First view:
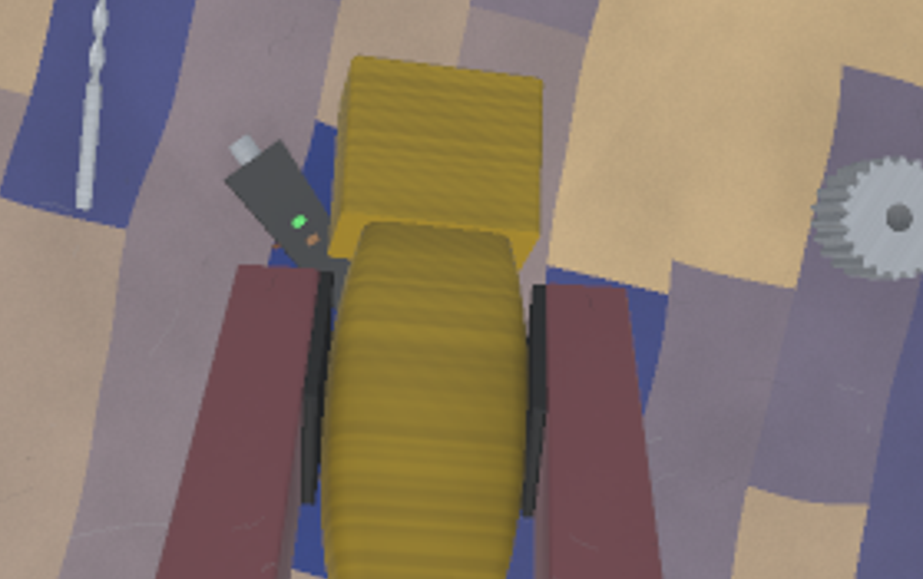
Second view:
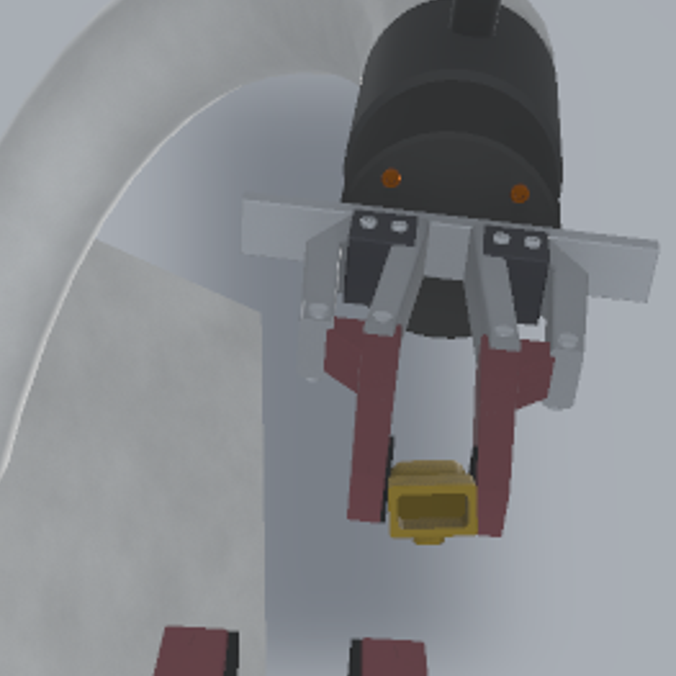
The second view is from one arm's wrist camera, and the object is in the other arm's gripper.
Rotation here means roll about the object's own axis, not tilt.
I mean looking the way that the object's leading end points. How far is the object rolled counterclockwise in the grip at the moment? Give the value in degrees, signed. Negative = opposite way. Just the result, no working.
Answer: -8

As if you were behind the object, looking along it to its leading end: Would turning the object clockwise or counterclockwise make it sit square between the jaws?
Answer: Counterclockwise

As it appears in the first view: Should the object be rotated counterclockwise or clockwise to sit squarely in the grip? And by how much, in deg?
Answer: Counterclockwise, 8°
